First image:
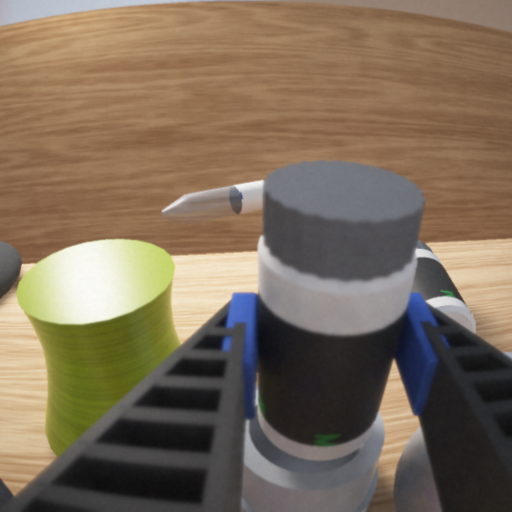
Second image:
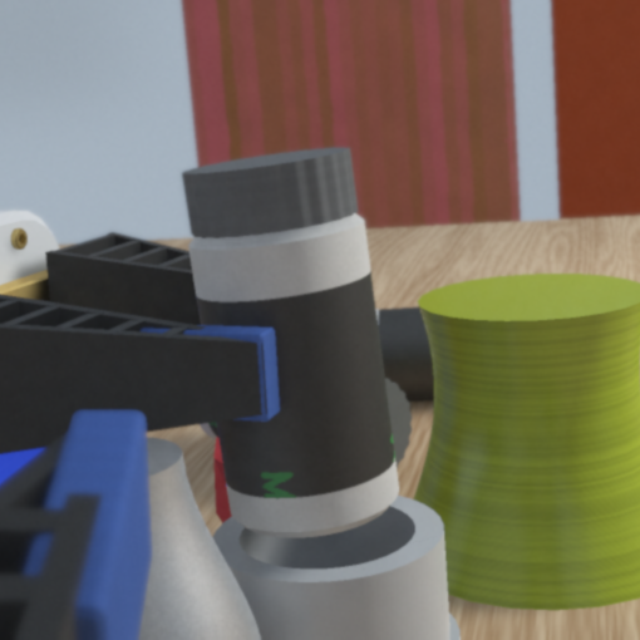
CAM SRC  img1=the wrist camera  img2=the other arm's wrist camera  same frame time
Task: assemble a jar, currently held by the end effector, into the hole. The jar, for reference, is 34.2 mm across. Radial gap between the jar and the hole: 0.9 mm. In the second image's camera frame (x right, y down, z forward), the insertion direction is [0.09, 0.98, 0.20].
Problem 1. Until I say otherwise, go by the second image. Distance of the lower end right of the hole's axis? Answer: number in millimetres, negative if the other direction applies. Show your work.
Lower end at [315, 507], hole at [327, 531]
Gap along the axis ≈ 5.9 mm
Pushed straight in, it lands at [318, 535]
Its miss has a component of 9.0 px left
Scale that way ≈ 4.91 px/mm
Offset = 9.0 / 4.91 = 1.8 mm
So: -1.8
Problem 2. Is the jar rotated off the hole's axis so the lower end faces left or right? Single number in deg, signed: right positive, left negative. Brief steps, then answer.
Lower end at [315, 507]
50 mm back along its center line: [280, 265]
If it were straight, that would be at [295, 264]
The difference has a component of 14.6 px left
At about 5.16 px/mm, that's 14.6 / 5.16 = 2.8 mm
Its back end leans asin(2.8 / 50) = 3° that way, so its lower end points right
So: 3
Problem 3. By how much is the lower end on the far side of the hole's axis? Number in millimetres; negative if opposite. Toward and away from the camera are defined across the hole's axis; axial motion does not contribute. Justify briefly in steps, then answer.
The second image: lower end at [315, 507], hole at [327, 531]
The first image: lower end at [316, 415], hole at [308, 425]
Let g be the gap along the axis, d the offset away from the second image's camera, and s the offset to the right in the second image
s ≈ -1.8 mm
In the second image it looks 4.9 mm out along the axis: 0.92 g + 0.38 d = 4.9
In the first image it looks 2.1 mm across the axis (right is positive): -0.87 d - 0.5 s = 2.1
Solving: g = 5.9 mm, d = -1.4 mm
So: -1.4
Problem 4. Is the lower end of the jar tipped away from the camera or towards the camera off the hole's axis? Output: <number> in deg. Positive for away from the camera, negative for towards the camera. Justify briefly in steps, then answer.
Lower end at [315, 507]
50 mm back along its center line: [280, 265]
If it were straight, that would be at [295, 264]
The difference has a component of 0.5 px away from the camera
At about 0.85 px/mm, that's 0.5 / 0.85 = 0.6 mm
Its back end leans asin(0.6 / 50) = 1° that way, so its lower end points towards the camera
So: -1
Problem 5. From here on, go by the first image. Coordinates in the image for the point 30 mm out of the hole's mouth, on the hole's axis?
[315, 351]
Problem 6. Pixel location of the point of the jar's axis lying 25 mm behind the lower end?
[325, 355]
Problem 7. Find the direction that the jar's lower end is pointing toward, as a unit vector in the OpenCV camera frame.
[-0.02, 0.86, 0.51]
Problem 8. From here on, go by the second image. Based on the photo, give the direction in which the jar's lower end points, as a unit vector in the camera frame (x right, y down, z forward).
[0.14, 0.97, 0.19]
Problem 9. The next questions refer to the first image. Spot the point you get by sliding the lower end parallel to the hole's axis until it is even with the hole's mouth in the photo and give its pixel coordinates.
[314, 428]
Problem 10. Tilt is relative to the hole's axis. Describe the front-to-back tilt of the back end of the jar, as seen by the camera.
Leaning toward the camera
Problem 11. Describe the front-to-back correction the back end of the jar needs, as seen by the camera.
Leaning away from the camera
